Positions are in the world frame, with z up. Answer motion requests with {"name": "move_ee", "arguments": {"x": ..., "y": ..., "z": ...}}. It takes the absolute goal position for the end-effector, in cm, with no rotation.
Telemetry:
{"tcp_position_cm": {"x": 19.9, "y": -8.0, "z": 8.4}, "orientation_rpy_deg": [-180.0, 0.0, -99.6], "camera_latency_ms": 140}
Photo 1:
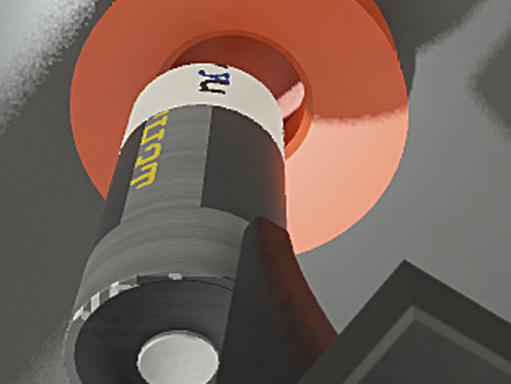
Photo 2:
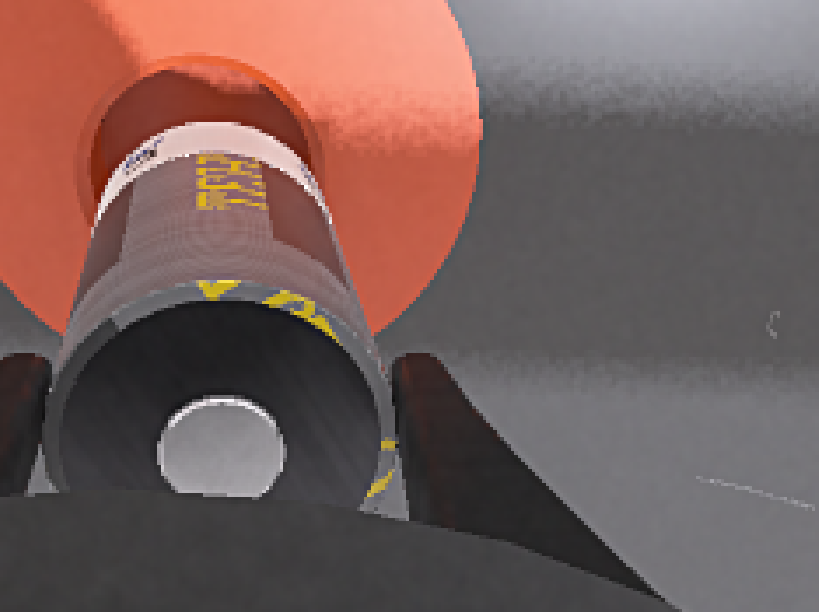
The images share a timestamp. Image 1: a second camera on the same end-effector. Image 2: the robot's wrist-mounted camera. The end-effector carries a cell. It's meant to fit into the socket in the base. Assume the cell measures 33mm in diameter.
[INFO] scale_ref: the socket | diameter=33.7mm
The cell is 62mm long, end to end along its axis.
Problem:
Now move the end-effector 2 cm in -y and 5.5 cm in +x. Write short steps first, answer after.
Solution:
Now at {"x": 19.9, "y": -8.0, "z": 8.4}
Move by {"x": 5.5, "y": -2.0, "z": 0.0}
x: 19.9 + 5.5 = 25.4
y: -8.0 - 2.0 = -10.0
z: 8.4 + 0.0 = 8.4
Final answer: {"name": "move_ee", "arguments": {"x": 25.4, "y": -10.0, "z": 8.4}}
